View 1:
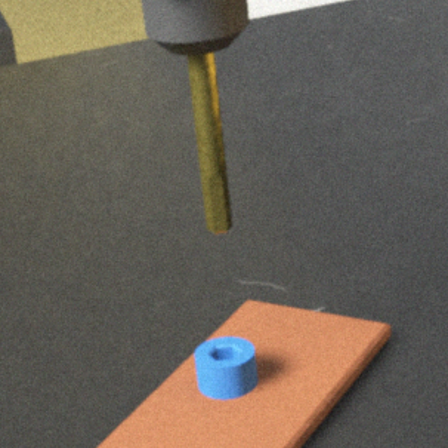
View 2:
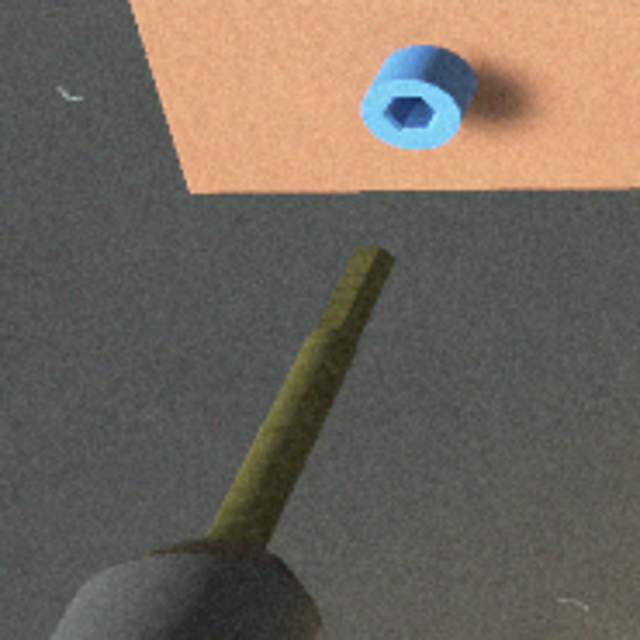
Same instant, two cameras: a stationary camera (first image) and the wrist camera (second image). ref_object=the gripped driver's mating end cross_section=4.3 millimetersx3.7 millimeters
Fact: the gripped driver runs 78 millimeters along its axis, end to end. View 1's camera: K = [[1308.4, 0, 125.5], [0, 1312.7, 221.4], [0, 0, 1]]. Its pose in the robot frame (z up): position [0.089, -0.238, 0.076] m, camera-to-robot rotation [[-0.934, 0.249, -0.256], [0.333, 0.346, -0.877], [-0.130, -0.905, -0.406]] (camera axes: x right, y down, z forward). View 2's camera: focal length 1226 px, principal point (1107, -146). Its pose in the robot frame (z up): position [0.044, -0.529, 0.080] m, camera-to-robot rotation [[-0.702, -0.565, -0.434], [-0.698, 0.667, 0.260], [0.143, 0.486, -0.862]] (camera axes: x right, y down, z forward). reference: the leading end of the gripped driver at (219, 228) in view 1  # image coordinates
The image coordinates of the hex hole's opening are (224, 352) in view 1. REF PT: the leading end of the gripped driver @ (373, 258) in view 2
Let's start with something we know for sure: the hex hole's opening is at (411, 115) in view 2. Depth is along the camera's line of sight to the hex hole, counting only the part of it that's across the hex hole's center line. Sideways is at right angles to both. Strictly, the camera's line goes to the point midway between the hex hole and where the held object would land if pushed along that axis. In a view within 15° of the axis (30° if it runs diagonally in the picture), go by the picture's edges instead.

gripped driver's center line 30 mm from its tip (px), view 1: (200, 53)
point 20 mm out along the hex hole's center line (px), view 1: (212, 245)
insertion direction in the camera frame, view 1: [0.13, 0.90, 0.41]
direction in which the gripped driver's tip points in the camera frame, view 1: [0.13, 0.90, 0.41]
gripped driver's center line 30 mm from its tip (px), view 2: (227, 561)
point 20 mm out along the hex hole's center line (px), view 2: (340, 251)
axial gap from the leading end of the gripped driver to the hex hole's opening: 21 mm
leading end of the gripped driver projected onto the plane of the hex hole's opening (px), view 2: (444, 112)
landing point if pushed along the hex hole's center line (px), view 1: (232, 341)

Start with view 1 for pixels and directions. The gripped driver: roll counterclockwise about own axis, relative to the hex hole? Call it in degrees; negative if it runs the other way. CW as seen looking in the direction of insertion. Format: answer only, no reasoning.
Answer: 5

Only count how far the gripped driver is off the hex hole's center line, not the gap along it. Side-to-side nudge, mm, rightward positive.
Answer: -2 mm

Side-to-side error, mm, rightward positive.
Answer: 2 mm

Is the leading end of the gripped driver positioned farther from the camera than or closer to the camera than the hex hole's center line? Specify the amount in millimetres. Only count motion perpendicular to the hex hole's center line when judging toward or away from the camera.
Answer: farther, 3 mm

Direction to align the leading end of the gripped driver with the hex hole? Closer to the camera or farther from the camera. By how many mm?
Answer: closer, 3 mm

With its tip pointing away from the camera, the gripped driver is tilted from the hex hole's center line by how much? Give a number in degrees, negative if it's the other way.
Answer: 0
